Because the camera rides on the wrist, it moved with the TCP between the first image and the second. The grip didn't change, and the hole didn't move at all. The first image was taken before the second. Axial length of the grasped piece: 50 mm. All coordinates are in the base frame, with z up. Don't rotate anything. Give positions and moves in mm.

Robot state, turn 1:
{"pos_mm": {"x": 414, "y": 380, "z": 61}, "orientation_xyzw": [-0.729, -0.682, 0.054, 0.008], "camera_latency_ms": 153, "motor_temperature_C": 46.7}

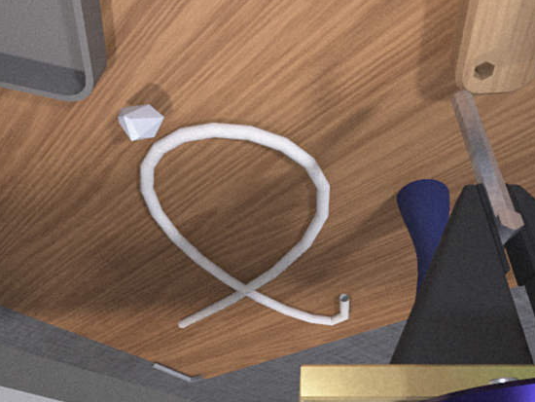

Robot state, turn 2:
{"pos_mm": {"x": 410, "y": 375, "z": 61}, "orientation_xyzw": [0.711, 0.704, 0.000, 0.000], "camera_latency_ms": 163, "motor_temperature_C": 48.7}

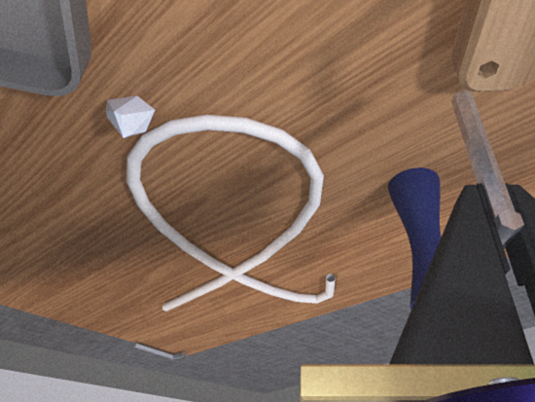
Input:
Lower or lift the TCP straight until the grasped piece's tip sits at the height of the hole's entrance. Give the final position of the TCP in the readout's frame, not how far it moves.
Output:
{"x": 410, "y": 375, "z": 47}
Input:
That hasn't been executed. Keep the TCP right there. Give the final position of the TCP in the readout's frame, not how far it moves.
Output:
{"x": 410, "y": 375, "z": 61}
